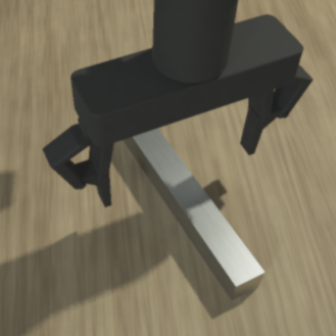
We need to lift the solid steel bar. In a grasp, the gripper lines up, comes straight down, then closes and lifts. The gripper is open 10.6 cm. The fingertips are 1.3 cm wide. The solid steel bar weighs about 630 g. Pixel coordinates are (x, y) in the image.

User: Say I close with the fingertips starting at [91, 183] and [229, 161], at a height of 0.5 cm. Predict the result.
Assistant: It swings in the fingers, since they grip too far from its center of mass.
